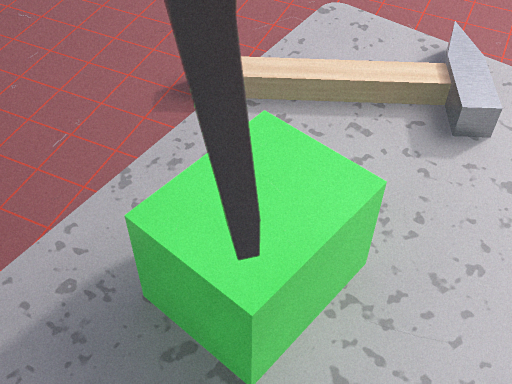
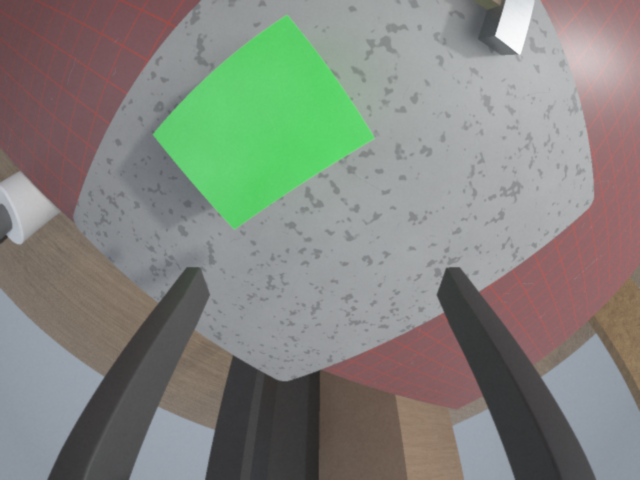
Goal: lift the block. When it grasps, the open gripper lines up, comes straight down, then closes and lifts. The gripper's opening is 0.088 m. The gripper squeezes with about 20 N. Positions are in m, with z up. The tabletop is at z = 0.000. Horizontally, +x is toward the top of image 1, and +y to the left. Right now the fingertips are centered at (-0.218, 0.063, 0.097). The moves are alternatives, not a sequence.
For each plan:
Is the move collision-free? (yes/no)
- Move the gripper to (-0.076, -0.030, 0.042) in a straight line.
yes
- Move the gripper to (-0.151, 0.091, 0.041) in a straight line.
no
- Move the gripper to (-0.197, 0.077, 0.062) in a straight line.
yes
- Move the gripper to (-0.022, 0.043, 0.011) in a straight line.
no
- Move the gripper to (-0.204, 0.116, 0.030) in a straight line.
no
